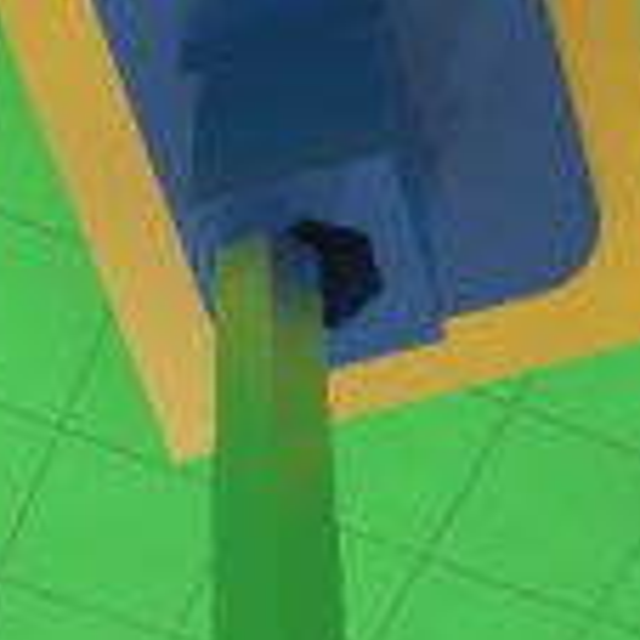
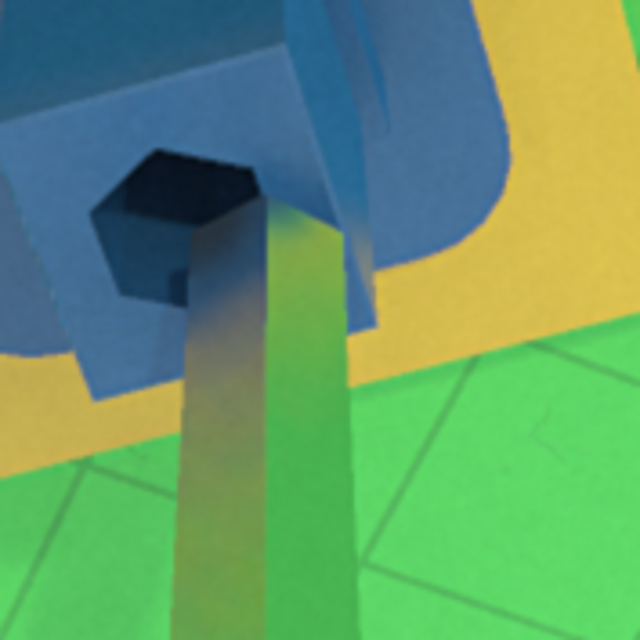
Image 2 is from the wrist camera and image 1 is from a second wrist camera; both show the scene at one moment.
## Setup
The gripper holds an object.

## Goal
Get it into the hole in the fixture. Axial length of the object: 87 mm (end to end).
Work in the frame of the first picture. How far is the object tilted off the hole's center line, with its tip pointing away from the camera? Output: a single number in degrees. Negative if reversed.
-2
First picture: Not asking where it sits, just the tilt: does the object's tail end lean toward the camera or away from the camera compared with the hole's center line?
away
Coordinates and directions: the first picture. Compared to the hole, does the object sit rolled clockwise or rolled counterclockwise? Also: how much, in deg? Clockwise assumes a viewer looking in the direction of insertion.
clockwise, 17°
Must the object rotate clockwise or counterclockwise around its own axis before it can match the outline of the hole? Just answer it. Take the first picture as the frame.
counterclockwise
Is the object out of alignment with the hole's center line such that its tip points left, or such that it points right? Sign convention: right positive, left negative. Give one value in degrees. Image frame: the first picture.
-1
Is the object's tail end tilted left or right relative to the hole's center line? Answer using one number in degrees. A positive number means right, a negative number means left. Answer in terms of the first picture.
1
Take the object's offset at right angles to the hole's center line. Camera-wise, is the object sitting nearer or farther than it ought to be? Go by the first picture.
nearer
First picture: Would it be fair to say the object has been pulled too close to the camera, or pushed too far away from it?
pulled
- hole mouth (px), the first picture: (321, 275)
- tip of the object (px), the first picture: (267, 276)
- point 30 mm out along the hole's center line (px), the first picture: (329, 420)
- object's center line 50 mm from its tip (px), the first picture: (275, 568)
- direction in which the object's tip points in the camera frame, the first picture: [-0.01, -0.56, 0.83]
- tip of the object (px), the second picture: (266, 271)
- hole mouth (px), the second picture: (185, 232)
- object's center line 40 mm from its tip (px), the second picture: (265, 574)
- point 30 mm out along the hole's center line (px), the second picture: (179, 457)
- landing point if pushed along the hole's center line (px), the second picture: (266, 250)
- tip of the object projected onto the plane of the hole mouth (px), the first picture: (267, 263)
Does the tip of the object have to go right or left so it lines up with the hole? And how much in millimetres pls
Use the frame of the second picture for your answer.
left, 5.9 mm
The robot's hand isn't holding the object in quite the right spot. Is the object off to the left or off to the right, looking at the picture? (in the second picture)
It's off to the right.
